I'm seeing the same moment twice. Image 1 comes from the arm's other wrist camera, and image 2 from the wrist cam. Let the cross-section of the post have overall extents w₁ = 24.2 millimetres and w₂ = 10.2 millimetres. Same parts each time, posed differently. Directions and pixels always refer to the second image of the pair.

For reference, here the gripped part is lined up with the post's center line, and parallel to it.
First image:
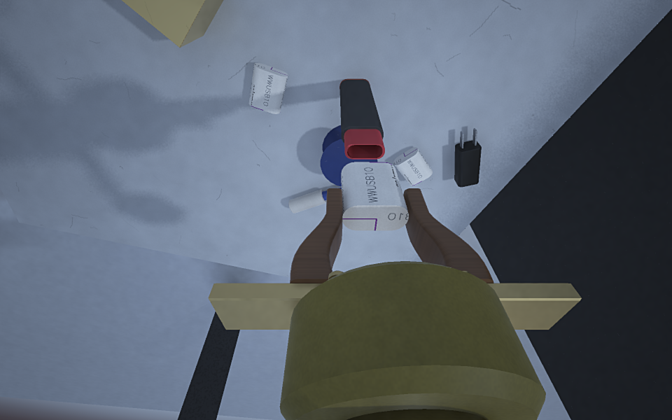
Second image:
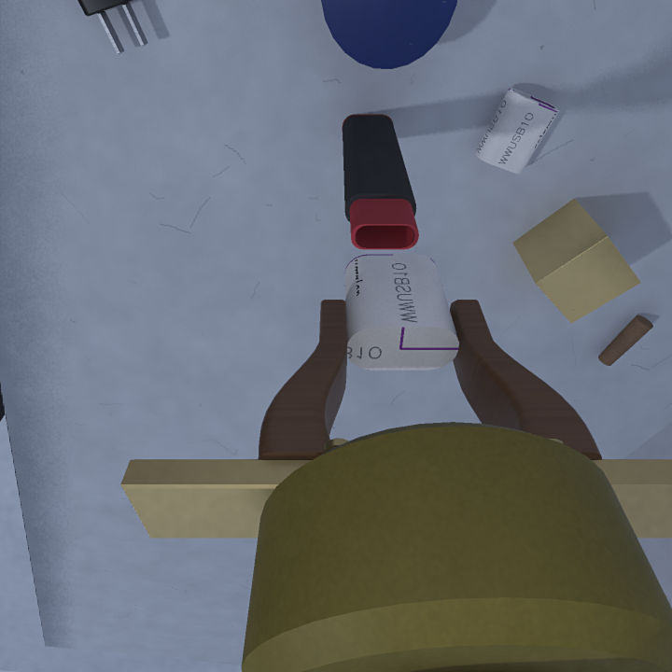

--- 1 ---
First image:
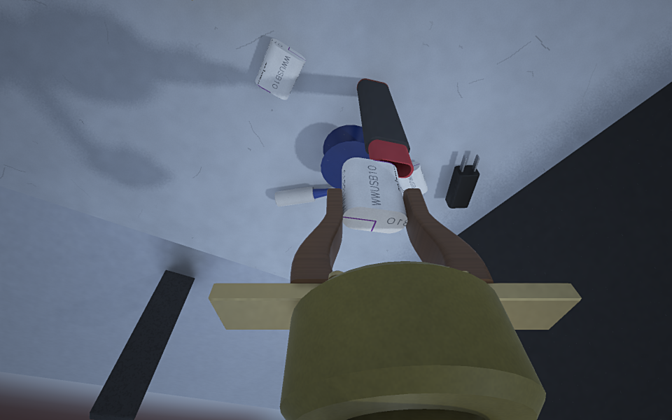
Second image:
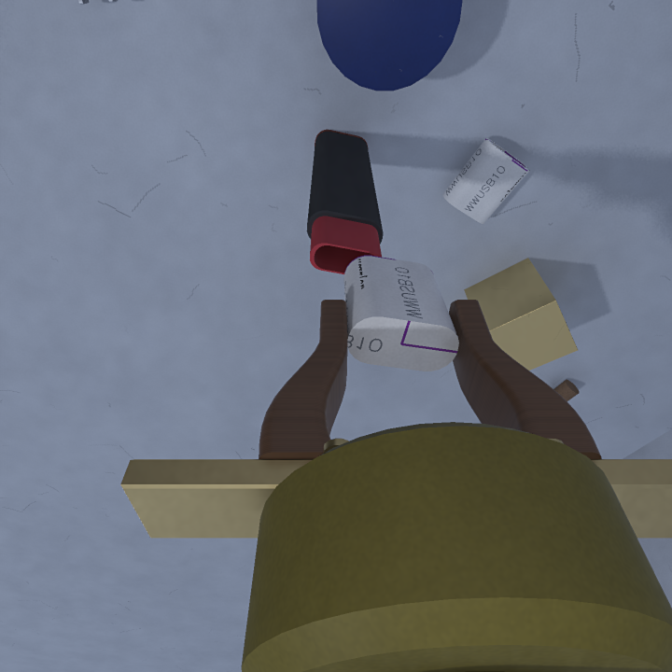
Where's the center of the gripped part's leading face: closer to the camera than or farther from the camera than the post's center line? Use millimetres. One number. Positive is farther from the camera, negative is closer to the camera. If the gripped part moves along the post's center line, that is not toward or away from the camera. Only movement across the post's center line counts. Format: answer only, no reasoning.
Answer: 5.0
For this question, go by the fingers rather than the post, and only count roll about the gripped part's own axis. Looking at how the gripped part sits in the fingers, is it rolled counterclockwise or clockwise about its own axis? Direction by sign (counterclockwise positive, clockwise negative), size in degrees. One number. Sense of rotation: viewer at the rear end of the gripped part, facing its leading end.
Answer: -10.2
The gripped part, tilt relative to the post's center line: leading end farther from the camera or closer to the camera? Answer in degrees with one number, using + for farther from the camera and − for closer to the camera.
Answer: 3.4
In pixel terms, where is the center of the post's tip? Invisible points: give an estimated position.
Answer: x=346, y=261
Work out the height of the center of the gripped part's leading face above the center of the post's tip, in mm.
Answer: 6.6

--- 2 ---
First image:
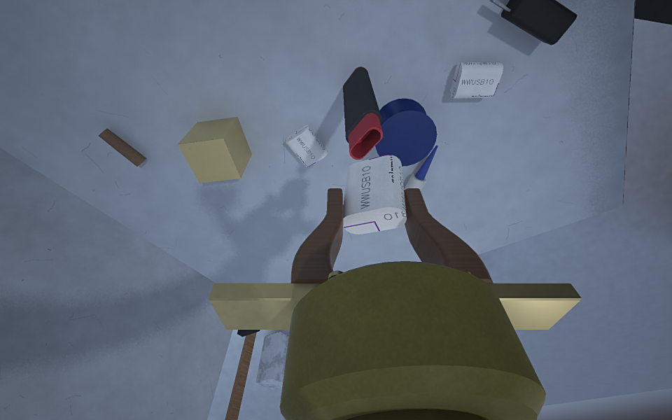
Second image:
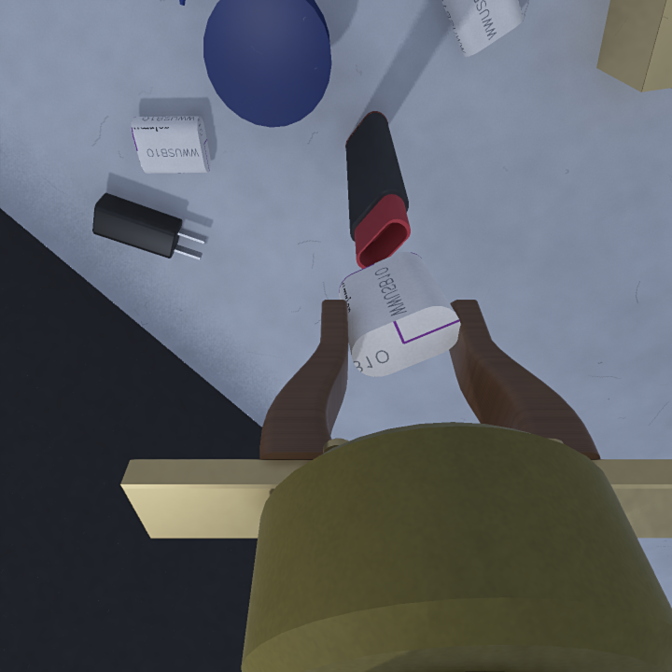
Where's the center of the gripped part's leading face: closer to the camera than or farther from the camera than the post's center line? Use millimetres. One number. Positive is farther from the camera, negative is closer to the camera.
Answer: -1.8
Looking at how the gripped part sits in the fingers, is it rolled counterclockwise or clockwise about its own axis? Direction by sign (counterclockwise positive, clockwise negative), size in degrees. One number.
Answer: 23.8
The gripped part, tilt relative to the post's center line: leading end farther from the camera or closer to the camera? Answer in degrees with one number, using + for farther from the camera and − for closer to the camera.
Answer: 7.4
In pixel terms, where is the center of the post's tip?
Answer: x=382, y=246
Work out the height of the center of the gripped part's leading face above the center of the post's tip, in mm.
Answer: 25.4
